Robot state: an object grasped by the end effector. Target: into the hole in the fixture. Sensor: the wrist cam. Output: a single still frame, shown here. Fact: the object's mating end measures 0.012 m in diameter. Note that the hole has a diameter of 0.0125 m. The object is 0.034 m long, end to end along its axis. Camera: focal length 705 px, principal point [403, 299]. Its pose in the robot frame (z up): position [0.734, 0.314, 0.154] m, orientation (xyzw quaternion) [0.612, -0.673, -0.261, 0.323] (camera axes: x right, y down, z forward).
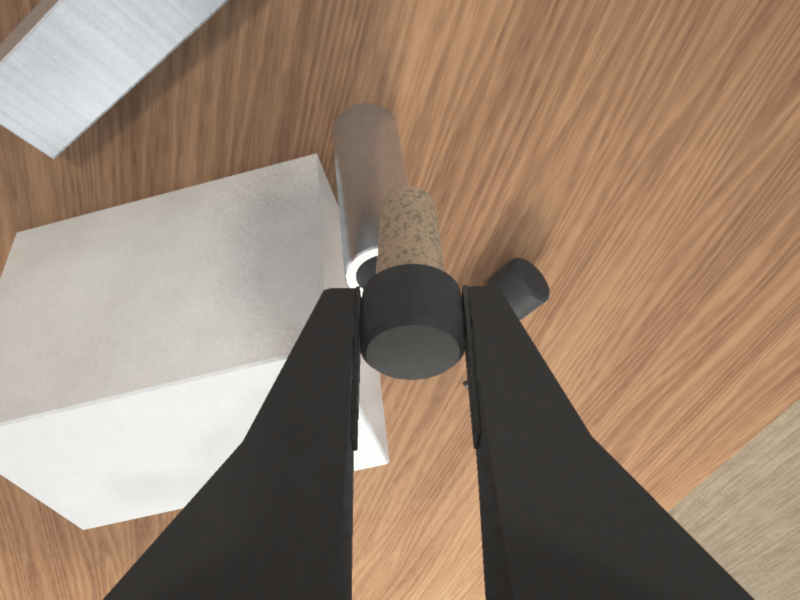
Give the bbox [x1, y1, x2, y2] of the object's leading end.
[381, 186, 435, 226]
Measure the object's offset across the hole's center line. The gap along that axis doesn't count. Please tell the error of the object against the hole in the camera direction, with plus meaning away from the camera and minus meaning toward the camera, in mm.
-19.7 mm
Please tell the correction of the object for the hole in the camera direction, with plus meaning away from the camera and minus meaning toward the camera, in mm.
+19.7 mm
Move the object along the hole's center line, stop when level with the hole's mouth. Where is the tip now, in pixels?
[407, 200]
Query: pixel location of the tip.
[408, 207]
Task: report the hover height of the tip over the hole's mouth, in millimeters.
1.9 mm
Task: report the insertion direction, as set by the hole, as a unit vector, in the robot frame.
[0.00, 0.00, -1.00]
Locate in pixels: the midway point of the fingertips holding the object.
[411, 295]
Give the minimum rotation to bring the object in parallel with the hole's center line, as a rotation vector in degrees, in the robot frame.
[6, 1, 0]
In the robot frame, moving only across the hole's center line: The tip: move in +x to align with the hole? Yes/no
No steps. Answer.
No
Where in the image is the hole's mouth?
[384, 275]
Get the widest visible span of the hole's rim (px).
59 px
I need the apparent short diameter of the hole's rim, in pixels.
40 px
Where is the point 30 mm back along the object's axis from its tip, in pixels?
[412, 332]
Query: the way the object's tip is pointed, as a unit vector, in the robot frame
[0.01, -0.10, -1.00]
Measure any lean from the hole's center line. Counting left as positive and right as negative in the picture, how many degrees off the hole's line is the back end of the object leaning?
6°
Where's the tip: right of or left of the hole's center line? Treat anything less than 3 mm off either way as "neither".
Right
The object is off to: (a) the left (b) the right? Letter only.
b
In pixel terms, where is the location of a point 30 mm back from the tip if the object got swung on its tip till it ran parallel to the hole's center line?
[430, 329]
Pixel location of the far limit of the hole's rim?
[388, 294]
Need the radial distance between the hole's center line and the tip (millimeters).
20.8 mm
